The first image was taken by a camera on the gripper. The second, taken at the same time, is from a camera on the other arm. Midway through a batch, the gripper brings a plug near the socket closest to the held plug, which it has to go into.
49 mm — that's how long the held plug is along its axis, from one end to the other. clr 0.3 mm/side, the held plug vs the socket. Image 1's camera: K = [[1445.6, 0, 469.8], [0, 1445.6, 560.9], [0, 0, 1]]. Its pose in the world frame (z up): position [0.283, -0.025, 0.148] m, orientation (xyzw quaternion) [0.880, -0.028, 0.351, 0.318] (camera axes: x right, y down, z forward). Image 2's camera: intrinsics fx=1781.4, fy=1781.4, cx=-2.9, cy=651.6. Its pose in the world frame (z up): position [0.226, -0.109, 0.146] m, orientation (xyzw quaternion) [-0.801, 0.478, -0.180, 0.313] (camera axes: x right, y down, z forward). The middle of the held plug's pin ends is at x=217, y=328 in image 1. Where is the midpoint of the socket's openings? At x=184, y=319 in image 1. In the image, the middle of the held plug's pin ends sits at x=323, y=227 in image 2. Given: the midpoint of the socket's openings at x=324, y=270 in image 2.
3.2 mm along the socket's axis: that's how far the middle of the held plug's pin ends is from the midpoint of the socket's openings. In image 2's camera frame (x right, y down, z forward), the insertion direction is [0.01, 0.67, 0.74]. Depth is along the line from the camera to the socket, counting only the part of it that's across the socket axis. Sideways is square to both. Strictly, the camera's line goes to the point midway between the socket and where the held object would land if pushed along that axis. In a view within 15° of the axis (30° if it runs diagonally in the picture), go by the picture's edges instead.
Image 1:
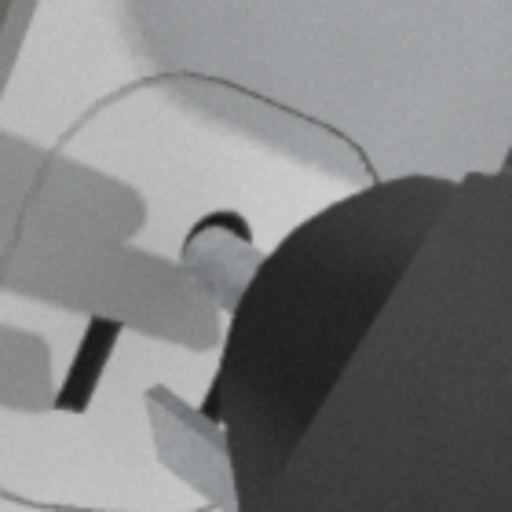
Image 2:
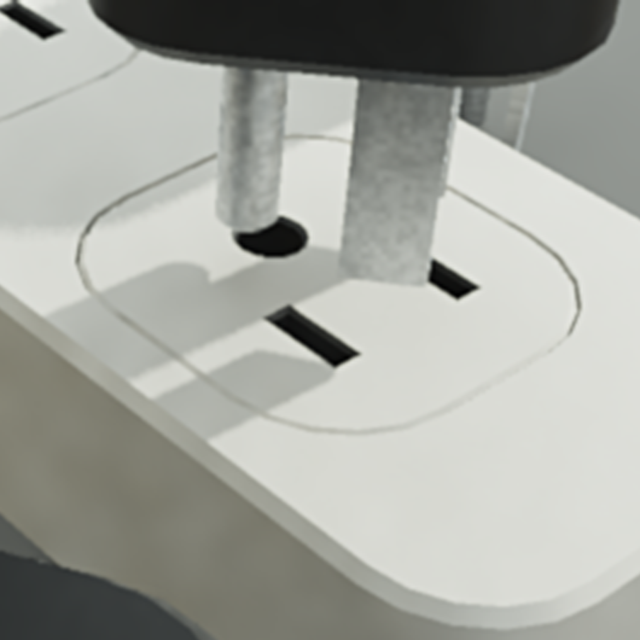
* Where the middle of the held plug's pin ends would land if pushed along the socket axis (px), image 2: x=318, y=262
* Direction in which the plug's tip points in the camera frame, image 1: [-0.68, -0.48, 0.56]
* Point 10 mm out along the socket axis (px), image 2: x=341, y=154

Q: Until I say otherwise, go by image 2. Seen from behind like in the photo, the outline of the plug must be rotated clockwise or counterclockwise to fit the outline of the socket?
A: clockwise

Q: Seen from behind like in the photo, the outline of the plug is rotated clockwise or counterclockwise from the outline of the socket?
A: counterclockwise
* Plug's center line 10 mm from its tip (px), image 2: x=336, y=102
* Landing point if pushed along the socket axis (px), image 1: x=194, y=309

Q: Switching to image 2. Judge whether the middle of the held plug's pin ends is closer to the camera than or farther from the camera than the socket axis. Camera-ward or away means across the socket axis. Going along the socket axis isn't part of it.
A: Farther

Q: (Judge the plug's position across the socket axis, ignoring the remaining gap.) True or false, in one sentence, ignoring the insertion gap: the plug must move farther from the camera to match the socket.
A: False, it must not move farther from the camera.

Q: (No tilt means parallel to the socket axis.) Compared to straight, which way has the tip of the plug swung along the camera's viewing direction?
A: Toward the camera

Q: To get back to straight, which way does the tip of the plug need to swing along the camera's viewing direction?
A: Away from the camera

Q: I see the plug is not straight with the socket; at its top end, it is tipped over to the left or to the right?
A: It is tipped to the left.

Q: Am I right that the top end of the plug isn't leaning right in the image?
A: Yes
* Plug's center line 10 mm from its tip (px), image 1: x=301, y=384
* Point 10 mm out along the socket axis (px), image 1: x=259, y=383
